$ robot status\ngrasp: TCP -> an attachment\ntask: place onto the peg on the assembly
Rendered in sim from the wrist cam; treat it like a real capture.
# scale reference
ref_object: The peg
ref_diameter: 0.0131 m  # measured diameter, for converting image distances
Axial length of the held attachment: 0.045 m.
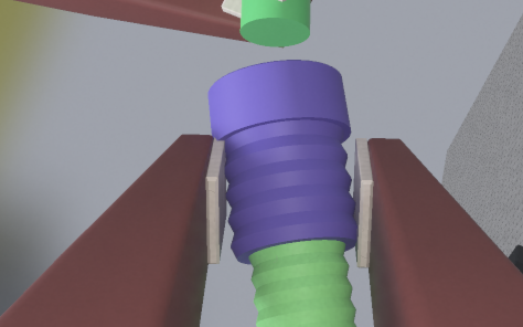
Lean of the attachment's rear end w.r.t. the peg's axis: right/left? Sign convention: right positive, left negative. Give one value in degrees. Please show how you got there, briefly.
Leading end at (275, 86)
30 mm back along its center line: (297, 255)
If it were straight, that would be at (270, 257)
The difference has a component of 27.6 px right
At about 6.05 px/mm, that's 27.6 / 6.05 = 4.6 mm
Its rear end leans asin(4.6 / 30) = 9° that way, so its leading end points left
Final answer: 9

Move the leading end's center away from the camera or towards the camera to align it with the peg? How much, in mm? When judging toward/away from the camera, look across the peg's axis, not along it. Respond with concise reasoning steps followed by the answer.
Leading end at (275, 86), peg at (275, 32)
Gap along the axis ≈ 10.7 mm
Pushed straight on, it lands at (276, 32)
Its miss has a component of 0.0 px towards the camera
Scale that way ≈ 2.23 px/mm
Offset = 0.0 / 2.23 = 0.0 mm
Final answer: 0.0 mm

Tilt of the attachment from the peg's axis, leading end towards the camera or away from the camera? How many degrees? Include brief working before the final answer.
If it were straight, the attachment would be seen about 69° from end-on
It's seen about 69° from end-on
Its rear end leans 69 - 69 = 0°
Final answer: 0°
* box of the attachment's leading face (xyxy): [207, 59, 341, 110]
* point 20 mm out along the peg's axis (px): (272, 136)
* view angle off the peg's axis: 65°
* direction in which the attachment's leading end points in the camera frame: [-0.13, -0.88, 0.45]
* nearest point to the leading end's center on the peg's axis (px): (273, 86)
